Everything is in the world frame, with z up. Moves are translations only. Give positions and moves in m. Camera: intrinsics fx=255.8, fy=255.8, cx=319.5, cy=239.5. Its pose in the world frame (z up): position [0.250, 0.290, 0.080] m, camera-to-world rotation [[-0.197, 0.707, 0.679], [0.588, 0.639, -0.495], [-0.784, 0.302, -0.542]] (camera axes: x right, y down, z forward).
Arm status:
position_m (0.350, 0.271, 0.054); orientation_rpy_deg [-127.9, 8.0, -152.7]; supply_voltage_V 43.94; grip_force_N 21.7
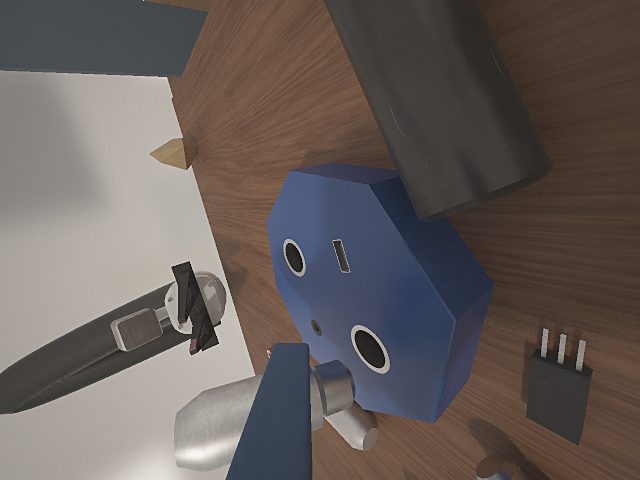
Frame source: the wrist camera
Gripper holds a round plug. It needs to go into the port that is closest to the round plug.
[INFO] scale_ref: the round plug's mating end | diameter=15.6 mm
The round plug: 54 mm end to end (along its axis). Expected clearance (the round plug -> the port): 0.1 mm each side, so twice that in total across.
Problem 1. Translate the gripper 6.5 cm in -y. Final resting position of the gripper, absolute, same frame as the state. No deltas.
(0.350, 0.206, 0.054)
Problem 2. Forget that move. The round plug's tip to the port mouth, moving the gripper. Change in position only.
(-0.003, -0.004, -0.014)
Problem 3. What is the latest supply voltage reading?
43.94 V
